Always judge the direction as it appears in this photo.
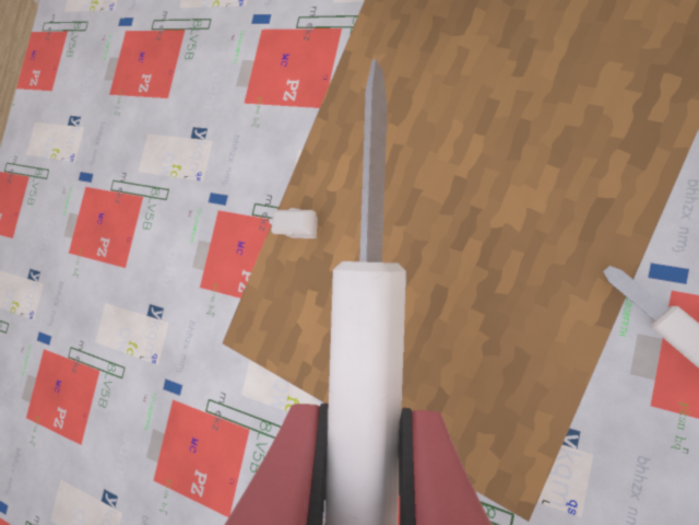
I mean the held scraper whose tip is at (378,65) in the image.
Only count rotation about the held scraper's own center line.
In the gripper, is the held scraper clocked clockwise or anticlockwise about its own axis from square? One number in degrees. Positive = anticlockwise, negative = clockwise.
+19
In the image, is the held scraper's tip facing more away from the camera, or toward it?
away
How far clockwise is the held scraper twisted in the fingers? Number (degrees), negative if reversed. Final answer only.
-19
